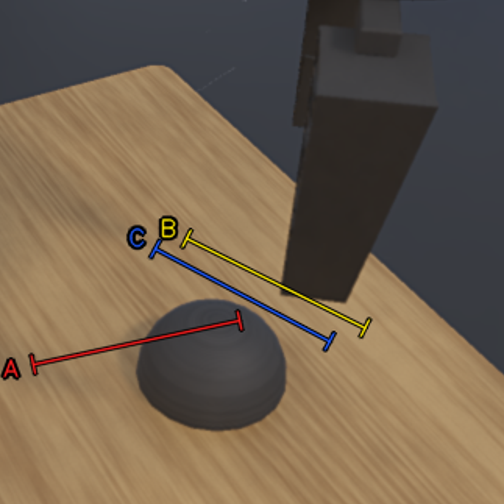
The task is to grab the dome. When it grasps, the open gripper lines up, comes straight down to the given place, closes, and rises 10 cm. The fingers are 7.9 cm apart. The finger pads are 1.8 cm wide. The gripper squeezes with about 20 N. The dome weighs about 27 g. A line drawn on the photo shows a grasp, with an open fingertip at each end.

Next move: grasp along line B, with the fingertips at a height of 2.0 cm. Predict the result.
The fingers miss it, and close on air.
